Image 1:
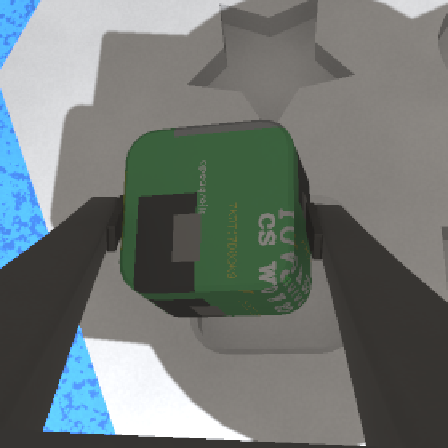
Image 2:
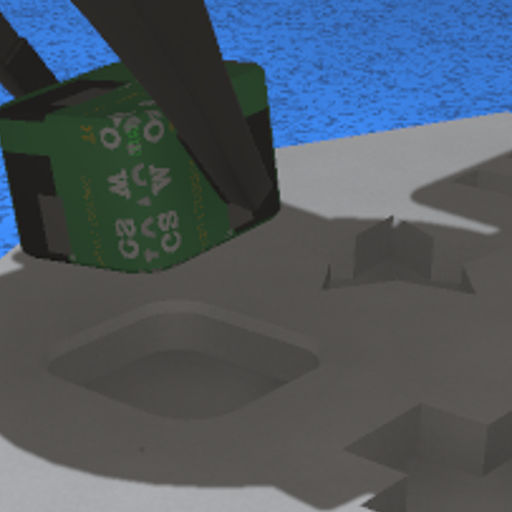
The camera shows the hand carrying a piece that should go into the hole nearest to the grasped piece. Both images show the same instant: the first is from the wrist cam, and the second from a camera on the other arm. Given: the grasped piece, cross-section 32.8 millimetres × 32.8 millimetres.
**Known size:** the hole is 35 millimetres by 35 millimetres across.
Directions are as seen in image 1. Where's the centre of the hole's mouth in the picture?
(272, 272)
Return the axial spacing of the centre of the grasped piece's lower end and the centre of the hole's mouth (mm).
18.7 mm
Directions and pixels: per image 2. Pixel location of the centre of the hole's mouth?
(183, 355)
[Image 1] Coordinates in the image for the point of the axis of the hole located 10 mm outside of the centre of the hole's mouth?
(270, 257)
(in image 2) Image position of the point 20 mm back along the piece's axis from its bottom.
(131, 105)
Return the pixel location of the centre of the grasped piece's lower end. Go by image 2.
(151, 232)
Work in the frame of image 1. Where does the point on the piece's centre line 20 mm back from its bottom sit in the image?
(208, 209)
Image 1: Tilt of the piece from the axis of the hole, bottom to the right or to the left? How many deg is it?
Right, 8°
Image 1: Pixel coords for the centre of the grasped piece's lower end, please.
(233, 240)
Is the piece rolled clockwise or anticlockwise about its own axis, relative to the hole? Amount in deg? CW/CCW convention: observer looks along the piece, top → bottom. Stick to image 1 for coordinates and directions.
Clockwise, 1°
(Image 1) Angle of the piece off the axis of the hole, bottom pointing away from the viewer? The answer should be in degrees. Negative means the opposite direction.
+2
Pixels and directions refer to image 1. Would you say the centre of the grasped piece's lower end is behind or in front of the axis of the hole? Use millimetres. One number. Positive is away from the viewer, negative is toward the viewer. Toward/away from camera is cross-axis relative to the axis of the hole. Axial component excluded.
+2.1
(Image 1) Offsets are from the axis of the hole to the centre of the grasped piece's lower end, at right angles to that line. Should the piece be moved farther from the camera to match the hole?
No
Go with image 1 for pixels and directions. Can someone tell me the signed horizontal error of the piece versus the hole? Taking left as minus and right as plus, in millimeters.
-7.0 mm
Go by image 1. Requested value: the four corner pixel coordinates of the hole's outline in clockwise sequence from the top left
(198, 205), (346, 199), (354, 346), (195, 347)
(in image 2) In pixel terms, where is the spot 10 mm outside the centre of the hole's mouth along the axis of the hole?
(183, 296)
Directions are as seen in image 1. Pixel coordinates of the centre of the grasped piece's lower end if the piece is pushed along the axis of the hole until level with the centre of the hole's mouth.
(241, 269)
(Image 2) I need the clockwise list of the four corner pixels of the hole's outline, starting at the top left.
(27, 360), (174, 296), (338, 350), (194, 424)
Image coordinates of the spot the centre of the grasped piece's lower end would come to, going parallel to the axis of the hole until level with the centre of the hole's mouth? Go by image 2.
(152, 341)
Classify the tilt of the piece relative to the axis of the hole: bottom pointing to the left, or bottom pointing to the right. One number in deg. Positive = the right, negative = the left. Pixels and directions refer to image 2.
+8
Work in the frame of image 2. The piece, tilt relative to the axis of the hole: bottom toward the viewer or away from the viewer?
Toward
